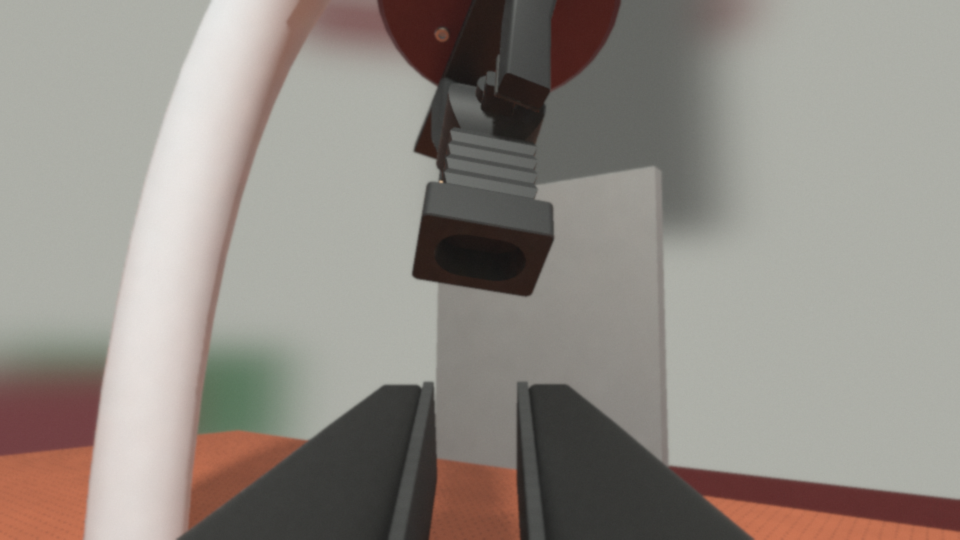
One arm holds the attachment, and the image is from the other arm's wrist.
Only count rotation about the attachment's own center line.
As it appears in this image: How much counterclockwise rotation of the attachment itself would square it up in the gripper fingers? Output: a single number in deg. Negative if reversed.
-11

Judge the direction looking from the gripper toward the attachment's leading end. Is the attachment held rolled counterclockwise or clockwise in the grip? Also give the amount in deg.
clockwise, 11 deg

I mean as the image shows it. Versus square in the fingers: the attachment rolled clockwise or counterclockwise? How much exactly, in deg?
counterclockwise, 11 deg

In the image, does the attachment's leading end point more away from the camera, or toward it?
toward

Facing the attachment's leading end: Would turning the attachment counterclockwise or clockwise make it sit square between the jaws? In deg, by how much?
clockwise, 11 deg
